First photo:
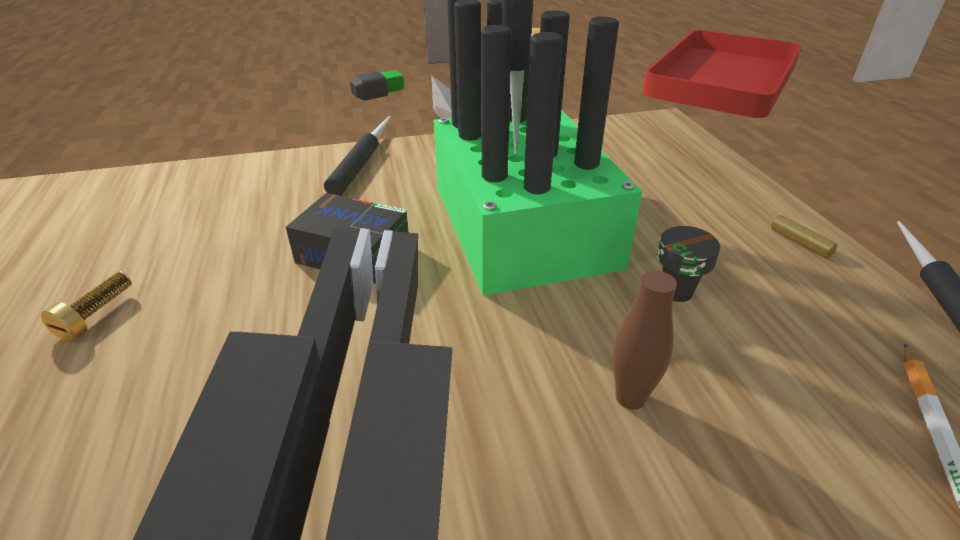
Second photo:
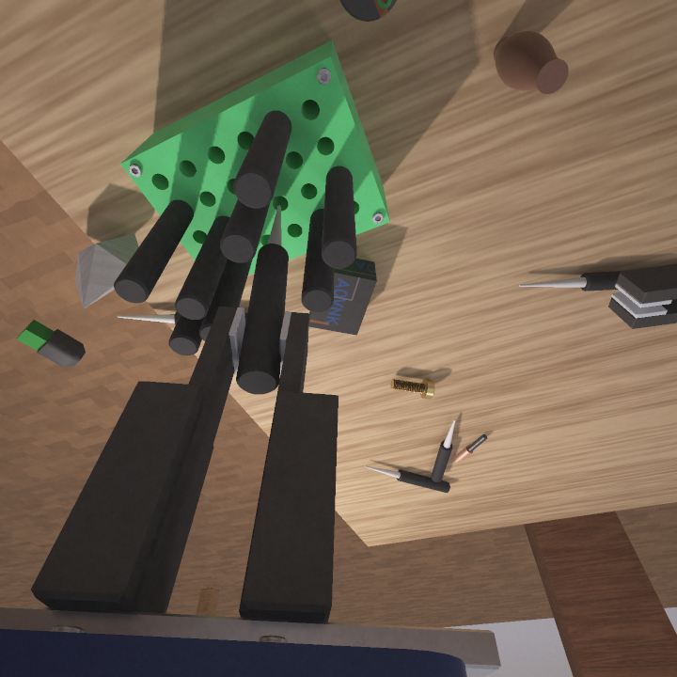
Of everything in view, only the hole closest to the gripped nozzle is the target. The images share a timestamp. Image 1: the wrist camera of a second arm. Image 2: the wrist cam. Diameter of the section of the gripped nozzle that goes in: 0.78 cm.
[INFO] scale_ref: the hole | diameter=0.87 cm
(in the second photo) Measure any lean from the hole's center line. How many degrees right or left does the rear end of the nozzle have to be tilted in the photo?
3.0° left.
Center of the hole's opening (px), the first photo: (515, 158)
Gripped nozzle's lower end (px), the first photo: (516, 152)
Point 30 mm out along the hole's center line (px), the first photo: (517, 106)
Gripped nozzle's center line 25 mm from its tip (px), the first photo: (516, 110)
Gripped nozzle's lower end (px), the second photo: (279, 206)
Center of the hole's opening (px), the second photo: (280, 203)
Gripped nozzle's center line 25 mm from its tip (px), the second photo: (276, 230)
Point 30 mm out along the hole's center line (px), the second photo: (273, 230)
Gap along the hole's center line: 4 mm
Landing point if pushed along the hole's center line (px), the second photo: (280, 203)
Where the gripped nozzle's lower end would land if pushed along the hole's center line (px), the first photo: (515, 158)
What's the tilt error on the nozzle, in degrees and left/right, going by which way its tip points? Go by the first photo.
1.5° right
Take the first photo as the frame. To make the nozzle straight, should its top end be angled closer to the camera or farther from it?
It should be angled farther from the camera.
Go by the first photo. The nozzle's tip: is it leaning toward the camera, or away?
away
